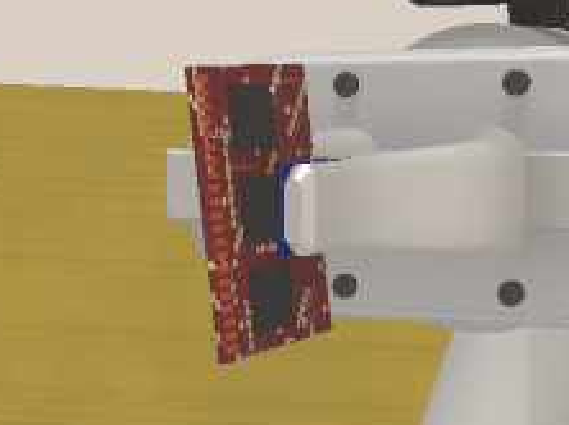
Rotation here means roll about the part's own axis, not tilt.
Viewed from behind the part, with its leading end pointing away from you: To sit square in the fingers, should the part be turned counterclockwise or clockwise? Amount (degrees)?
counterclockwise, 7°
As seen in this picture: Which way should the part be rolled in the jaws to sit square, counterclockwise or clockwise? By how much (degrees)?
clockwise, 7°
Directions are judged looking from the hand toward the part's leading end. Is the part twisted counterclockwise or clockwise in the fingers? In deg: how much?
clockwise, 7°
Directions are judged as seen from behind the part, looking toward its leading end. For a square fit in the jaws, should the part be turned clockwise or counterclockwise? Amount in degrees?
counterclockwise, 7°
